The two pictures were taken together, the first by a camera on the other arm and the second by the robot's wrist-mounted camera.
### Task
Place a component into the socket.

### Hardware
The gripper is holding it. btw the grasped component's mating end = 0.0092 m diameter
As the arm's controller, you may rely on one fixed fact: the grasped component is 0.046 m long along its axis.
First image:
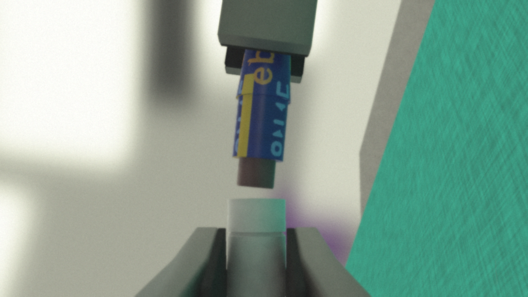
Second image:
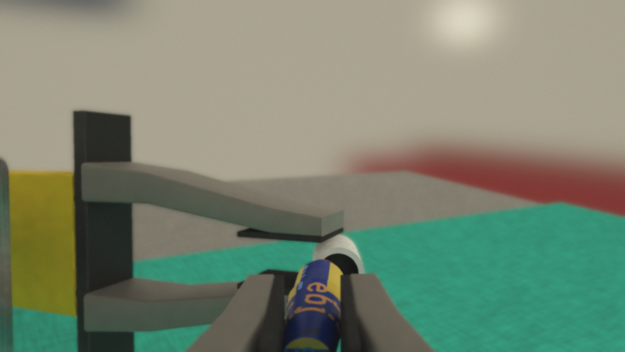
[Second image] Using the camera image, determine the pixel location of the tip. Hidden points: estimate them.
[322, 275]

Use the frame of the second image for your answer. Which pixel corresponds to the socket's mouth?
[338, 273]

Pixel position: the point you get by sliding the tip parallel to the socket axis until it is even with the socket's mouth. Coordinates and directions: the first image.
[254, 198]

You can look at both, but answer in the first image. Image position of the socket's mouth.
[256, 199]

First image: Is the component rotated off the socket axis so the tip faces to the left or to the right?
left

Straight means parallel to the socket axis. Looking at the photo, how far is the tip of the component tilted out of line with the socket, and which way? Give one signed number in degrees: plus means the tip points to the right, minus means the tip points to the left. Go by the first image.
-5°

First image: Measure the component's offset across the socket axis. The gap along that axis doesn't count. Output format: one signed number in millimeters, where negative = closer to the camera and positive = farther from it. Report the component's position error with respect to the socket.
-4.4

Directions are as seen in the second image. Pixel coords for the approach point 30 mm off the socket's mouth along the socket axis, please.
[343, 307]

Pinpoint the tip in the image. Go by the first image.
[254, 187]

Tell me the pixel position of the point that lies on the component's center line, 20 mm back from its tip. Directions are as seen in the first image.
[262, 106]

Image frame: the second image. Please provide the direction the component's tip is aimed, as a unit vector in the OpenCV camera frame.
[0.08, -0.14, 0.99]

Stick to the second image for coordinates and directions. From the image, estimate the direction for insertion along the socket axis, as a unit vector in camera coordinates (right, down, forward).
[0.02, -0.04, 1.00]

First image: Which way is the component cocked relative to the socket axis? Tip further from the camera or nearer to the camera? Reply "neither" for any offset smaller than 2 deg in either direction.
further

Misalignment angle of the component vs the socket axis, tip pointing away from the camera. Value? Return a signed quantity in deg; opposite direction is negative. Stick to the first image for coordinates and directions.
4

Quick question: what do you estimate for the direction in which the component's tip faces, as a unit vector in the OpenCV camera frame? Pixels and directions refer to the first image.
[-0.09, 0.99, -0.11]

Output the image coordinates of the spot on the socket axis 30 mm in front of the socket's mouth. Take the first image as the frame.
[256, 85]

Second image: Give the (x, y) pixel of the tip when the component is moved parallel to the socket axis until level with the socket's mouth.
[322, 272]
